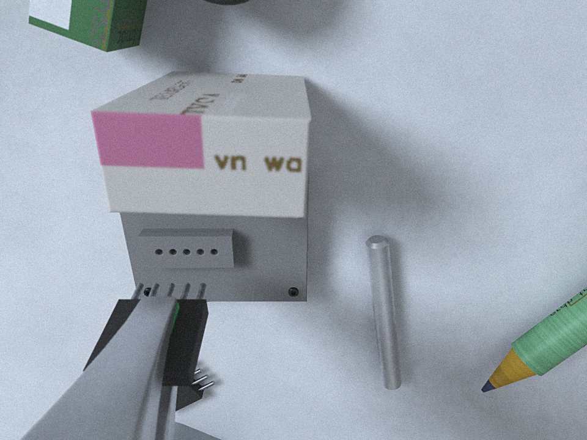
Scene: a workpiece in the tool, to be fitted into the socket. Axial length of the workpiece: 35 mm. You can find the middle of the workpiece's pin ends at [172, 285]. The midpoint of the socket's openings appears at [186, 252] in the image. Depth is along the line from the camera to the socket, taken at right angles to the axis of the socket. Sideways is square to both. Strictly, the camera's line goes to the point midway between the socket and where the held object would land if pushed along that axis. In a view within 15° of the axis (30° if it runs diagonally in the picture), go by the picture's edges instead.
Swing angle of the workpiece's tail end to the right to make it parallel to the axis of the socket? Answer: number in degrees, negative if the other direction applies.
-3
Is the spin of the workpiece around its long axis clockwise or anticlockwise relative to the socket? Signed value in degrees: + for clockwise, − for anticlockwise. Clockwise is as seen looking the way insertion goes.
0
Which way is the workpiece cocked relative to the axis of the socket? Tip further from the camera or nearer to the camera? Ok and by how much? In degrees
6° nearer
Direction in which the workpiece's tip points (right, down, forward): [0.00, -0.55, 0.84]
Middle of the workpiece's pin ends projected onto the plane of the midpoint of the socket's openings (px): [186, 252]
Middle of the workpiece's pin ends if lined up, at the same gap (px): [172, 285]
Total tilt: 7°
